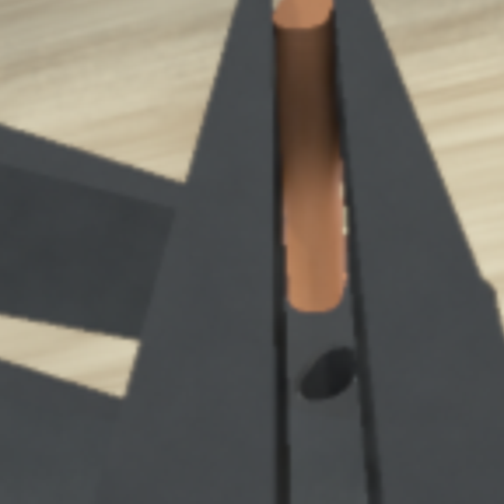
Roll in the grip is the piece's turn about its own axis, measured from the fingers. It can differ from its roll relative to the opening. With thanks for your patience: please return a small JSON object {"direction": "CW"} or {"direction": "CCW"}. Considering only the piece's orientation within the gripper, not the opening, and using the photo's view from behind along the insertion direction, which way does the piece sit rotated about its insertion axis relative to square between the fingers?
{"direction": "CW"}
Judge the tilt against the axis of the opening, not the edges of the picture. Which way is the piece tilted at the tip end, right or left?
Left
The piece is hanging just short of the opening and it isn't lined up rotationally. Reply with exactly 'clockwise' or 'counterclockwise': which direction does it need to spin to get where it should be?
clockwise
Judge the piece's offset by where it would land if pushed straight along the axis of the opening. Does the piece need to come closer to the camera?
No.
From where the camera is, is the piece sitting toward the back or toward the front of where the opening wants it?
front
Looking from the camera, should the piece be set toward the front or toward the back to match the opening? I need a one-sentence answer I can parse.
It should be set toward the back.
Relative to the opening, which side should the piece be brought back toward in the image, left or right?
Left
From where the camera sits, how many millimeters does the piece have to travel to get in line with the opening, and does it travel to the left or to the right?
0.7 mm, to the left
